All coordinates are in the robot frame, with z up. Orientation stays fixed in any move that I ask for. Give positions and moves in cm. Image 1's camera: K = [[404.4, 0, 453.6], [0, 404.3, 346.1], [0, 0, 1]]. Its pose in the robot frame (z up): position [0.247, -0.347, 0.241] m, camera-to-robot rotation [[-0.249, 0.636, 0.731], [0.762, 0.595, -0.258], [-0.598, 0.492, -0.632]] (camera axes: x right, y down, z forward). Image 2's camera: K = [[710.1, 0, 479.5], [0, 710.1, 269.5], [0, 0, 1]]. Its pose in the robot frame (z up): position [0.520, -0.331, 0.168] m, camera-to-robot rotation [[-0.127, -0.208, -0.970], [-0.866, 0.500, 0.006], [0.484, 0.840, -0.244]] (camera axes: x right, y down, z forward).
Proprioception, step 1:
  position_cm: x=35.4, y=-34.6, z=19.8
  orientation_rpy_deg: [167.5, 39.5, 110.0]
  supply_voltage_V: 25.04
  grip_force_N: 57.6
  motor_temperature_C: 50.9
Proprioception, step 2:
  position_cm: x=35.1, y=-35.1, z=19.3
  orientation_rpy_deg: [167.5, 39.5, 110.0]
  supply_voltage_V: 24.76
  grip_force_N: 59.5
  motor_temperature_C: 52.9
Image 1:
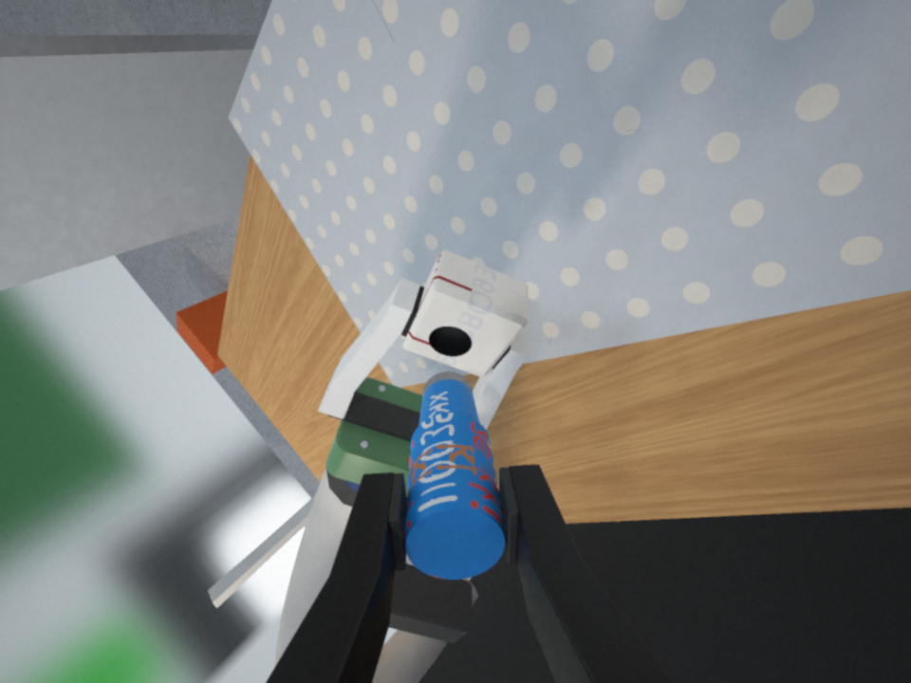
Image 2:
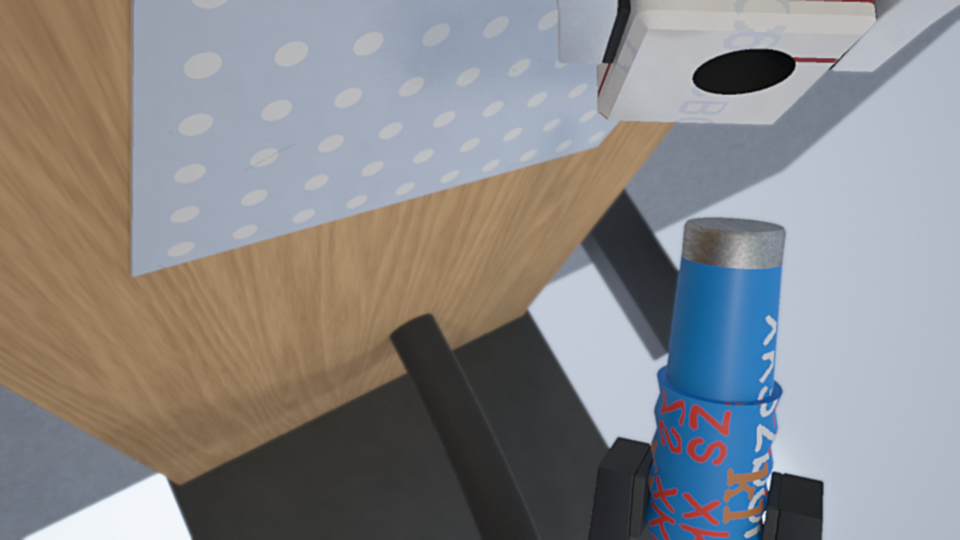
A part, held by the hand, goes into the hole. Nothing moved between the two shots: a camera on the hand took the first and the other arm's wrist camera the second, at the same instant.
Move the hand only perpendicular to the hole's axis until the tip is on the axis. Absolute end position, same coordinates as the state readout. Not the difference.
x=35.5, y=-35.3, z=19.4

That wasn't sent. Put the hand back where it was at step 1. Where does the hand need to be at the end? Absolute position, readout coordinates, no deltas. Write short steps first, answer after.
Now at x=35.1, y=-35.1, z=19.3
Move by x=0.3, y=0.5, z=0.5
x: 35.1 + 0.3 = 35.4
y: -35.1 + 0.5 = -34.6
z: 19.3 + 0.5 = 19.8
Answer: x=35.4, y=-34.6, z=19.8

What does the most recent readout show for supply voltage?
24.76 V

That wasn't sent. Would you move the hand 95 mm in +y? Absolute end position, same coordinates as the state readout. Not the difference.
x=35.1, y=-25.6, z=19.3
